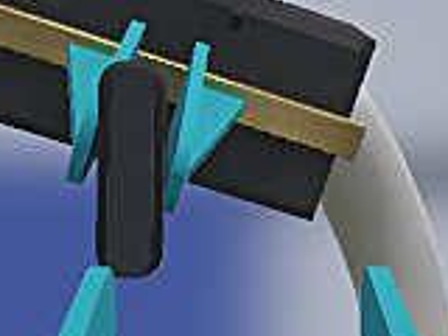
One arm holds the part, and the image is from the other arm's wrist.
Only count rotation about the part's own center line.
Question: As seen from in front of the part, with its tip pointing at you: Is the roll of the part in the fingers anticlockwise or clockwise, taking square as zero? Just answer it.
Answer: anticlockwise
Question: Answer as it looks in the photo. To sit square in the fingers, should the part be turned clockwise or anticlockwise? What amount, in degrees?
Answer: 15.6° clockwise
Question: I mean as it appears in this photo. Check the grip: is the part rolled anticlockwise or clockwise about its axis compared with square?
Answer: anticlockwise
